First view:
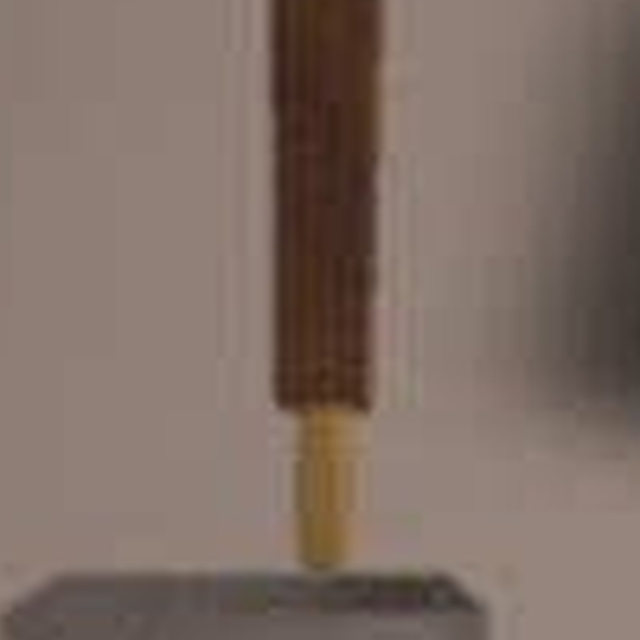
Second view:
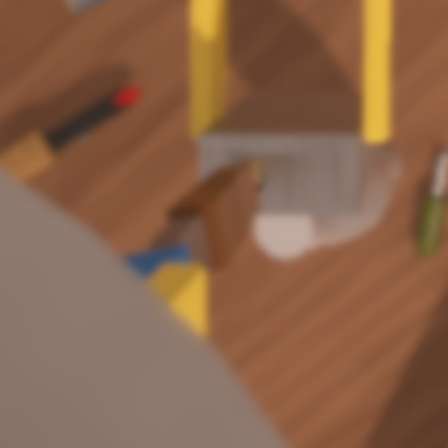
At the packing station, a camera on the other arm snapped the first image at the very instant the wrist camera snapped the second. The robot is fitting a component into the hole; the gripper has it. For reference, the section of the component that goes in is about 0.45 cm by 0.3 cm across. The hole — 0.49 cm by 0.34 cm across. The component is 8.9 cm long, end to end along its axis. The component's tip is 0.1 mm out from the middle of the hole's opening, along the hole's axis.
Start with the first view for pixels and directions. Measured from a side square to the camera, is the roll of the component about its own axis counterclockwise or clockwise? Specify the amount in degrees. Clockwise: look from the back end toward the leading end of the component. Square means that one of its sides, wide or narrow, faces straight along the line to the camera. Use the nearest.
Unclear from this view: probably between 35° clockwise and 4° counterclockwise. A closer look or another angle would help.

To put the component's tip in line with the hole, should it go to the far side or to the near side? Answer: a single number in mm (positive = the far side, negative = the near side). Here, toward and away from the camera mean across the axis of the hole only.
1.2

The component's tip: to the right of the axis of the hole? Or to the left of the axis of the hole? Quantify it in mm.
left, 0.1 mm

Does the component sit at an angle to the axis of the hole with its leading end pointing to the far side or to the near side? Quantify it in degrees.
0°

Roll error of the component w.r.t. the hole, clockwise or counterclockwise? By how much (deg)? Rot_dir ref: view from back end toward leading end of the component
Can't tell exactly from this view: somewhere between 2° counterclockwise and 36° counterclockwise. I'd look again from closer, or from another side.

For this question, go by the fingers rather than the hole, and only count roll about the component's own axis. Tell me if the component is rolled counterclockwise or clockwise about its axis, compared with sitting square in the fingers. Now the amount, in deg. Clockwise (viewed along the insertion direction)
Unclear from this view: somewhere between 6° clockwise and 29° counterclockwise. A closer look or another angle would help.

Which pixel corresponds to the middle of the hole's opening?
(325, 572)

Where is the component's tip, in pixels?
(322, 570)

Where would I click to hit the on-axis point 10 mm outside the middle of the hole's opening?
(326, 407)

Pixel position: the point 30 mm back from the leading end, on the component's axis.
(328, 72)

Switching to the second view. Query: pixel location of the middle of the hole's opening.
(252, 180)

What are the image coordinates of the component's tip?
(250, 173)

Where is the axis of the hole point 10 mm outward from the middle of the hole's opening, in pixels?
(241, 194)

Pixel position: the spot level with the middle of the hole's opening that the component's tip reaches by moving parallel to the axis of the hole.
(250, 173)

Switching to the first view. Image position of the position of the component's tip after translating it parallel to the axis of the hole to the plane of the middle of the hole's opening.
(322, 572)
